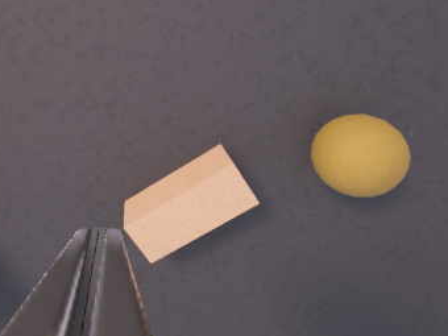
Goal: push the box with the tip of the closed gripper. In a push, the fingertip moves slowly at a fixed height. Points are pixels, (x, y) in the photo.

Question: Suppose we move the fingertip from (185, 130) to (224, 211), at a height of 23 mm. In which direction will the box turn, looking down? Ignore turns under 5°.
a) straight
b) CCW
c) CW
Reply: c
